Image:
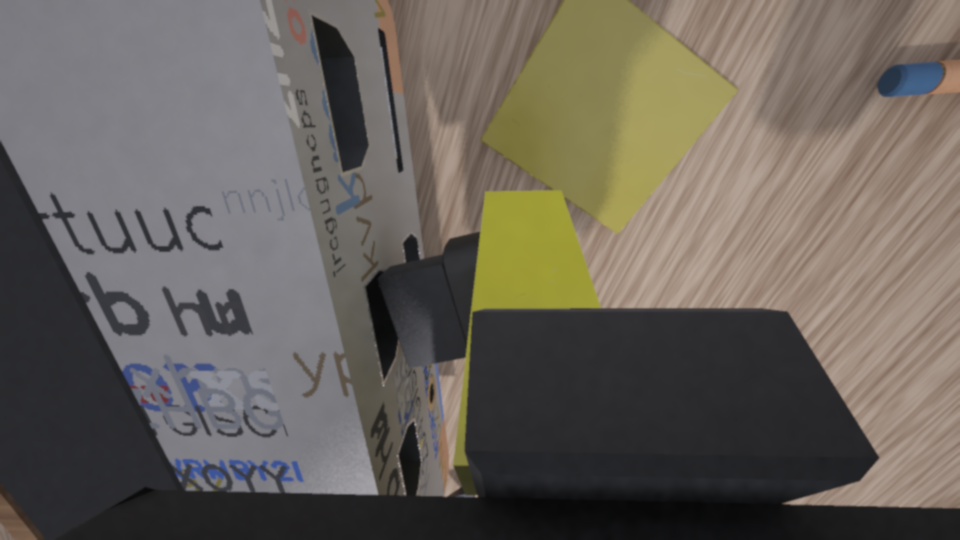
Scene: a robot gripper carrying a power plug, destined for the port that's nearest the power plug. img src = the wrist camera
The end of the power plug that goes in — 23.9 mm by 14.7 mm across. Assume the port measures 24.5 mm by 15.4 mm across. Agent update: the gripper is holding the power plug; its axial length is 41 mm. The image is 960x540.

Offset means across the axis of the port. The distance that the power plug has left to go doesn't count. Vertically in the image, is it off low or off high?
High
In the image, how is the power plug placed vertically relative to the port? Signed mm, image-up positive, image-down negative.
+1.7 mm
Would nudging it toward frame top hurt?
Yes
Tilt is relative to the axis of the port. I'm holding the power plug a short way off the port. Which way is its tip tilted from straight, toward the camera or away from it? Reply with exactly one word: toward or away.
away
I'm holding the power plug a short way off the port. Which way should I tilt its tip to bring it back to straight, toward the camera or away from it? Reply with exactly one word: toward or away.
toward
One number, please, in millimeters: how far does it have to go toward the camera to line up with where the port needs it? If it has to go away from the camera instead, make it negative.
+4.8 mm
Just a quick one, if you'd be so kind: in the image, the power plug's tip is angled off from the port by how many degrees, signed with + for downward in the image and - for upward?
+10°
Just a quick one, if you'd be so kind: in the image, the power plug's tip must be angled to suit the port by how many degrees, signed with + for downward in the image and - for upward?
-10°
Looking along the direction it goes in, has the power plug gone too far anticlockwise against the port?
No
